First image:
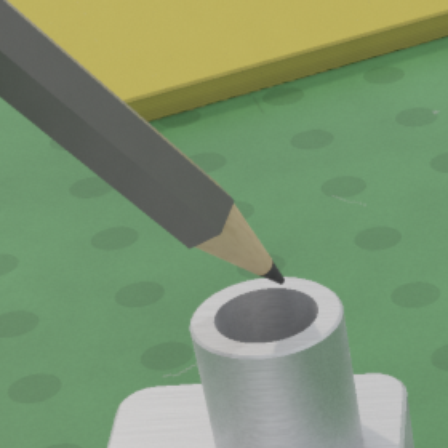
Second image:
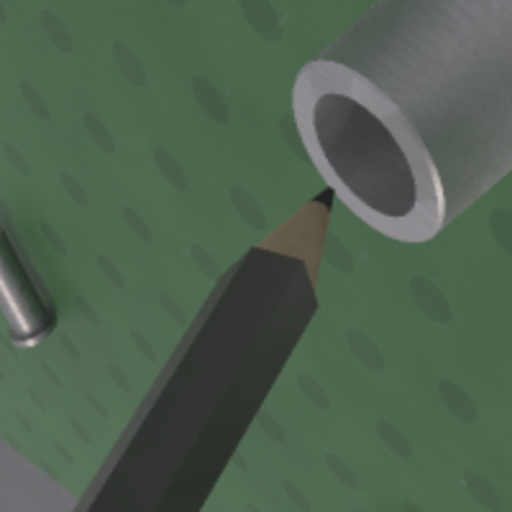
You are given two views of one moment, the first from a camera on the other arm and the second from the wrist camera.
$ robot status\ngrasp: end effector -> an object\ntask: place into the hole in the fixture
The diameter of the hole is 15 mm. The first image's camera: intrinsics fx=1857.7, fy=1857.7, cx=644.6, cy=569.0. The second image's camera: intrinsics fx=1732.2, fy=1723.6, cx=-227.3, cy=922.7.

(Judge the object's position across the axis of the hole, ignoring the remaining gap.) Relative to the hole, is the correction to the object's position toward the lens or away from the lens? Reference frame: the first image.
Toward the lens
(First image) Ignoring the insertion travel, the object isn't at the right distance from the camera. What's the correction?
Bring it closer to the camera.
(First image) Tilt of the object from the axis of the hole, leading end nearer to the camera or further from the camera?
Further
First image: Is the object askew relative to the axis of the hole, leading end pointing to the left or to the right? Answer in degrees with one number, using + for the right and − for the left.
30
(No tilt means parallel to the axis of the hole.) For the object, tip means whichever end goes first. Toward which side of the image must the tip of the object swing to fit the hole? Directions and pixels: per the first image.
Left
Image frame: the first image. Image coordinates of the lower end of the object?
[282, 281]
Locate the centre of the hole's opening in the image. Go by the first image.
[266, 315]
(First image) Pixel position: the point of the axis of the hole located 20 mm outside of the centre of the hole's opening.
[243, 190]
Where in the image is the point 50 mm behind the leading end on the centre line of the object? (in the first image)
[42, 80]
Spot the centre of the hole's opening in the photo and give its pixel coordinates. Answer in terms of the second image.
[363, 156]
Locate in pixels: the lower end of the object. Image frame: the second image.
[329, 191]
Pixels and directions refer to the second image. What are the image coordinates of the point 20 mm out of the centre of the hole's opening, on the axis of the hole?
[213, 286]
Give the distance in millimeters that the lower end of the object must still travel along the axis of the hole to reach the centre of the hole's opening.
2.5 mm
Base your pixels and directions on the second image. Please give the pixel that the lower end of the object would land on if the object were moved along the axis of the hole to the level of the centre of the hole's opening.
[348, 175]
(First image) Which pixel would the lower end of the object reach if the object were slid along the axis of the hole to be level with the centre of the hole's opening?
[284, 296]
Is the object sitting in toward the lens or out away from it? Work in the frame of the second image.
out
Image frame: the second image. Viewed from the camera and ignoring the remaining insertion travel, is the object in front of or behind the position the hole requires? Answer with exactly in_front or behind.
behind
